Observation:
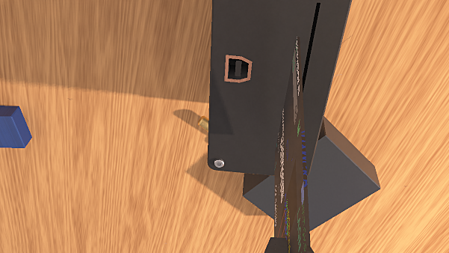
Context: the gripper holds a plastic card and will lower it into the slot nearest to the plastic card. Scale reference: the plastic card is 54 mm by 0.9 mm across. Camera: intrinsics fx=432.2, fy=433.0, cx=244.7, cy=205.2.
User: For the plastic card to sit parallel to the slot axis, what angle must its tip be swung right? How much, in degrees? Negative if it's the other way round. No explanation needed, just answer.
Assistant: -2

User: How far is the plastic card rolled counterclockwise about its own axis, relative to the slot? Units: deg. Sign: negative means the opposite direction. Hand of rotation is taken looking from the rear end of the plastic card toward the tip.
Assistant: 0

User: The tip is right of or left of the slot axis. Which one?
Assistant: left

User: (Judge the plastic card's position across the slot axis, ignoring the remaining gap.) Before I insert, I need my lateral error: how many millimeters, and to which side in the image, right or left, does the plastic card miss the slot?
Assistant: 8 mm, left

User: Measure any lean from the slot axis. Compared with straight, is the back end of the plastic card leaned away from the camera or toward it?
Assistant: Away from the camera

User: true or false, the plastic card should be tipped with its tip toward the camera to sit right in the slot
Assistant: false

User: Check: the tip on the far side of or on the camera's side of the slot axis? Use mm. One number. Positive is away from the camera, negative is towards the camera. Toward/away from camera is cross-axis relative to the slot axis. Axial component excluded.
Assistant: +2

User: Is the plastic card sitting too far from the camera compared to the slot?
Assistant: Yes

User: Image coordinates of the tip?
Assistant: (285, 102)

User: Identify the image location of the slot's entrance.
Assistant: (304, 76)

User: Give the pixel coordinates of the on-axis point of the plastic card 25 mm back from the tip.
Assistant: (286, 152)

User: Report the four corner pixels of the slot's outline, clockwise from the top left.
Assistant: (316, 5), (320, 5), (295, 133), (291, 132)

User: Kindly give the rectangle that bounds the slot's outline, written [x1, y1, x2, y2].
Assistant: [291, 5, 320, 133]

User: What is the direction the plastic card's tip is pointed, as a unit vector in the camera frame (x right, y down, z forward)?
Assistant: [0.05, -0.81, 0.59]

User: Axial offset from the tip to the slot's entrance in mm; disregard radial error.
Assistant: 14 mm

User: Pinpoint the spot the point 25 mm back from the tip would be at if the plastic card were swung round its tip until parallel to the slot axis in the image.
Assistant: (287, 142)

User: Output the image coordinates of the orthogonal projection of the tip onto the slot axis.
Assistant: (306, 94)

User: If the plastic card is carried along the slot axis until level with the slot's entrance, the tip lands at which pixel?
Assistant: (284, 84)
